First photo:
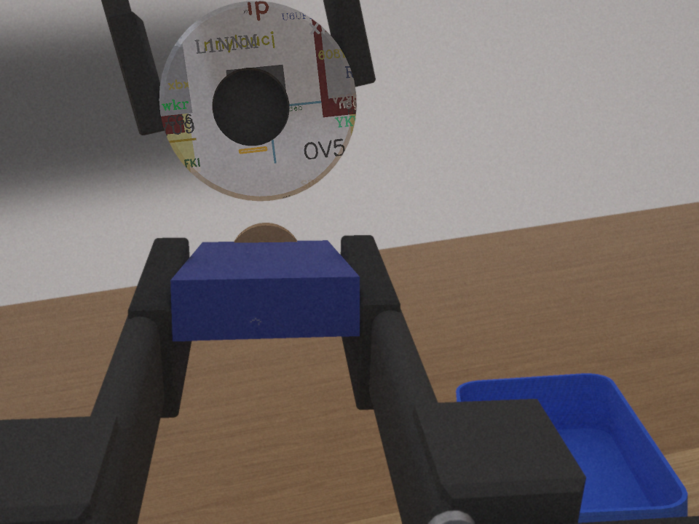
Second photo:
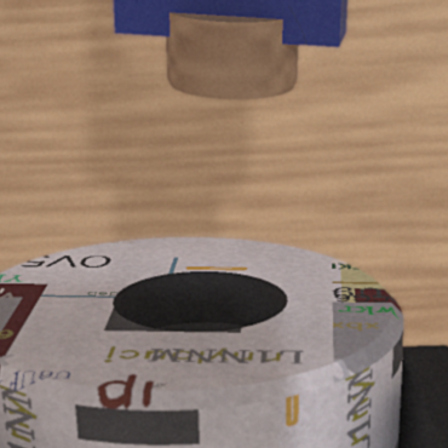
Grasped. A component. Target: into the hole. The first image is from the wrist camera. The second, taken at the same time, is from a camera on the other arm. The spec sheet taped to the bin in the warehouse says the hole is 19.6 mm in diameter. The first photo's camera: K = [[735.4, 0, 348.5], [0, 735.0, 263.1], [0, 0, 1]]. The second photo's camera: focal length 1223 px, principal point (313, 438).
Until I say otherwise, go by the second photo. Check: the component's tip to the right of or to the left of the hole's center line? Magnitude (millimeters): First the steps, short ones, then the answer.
Leading end at (232, 84), hole at (200, 299)
Gap along the axis ≈ 16.8 mm
Pushed straight in, it lands at (234, 208)
Its miss has a component of 35.4 px right
Scale that way ≈ 7.98 px/mm
Offset = 35.4 / 7.98 = 4.4 mm
So: 4.4 mm right

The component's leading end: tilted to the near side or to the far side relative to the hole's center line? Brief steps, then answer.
If it were straight, the component would be seen about 79° from end-on
It's seen about 77° from end-on
Its rear end leans 79 - 77 = 2° to the near side, so its leading end points to the far side
So: Far side

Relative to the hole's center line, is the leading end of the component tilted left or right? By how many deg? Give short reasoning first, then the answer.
Leading end at (232, 84)
10 mm back along its center line: (232, 5)
If it were straight, that would be at (231, 5)
The difference has a component of 1.5 px right
At about 7.77 px/mm, that's 1.5 / 7.77 = 0.2 mm
Its rear end leans asin(0.2 / 10) = 1° that way, so its leading end points left
So: 1° left

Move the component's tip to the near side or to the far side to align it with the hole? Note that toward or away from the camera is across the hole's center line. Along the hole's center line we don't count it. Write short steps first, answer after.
Leading end at (232, 84), hole at (200, 299)
Gap along the axis ≈ 16.8 mm
Pushed straight in, it lands at (234, 208)
Its miss has a component of 90.2 px to the far side
Scale that way ≈ 2.49 px/mm
Offset = 90.2 / 2.49 = 36.2 mm
So: Near side
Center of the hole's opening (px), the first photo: (251, 107)
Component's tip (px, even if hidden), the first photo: (266, 257)
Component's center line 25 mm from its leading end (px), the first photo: (266, 272)
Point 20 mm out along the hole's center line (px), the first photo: (252, 103)
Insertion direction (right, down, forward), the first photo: [-0.14, -0.17, 0.98]
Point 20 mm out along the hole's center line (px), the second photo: (195, 120)
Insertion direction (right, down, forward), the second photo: [-0.01, 0.89, 0.45]
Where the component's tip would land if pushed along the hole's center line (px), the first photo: (264, 247)
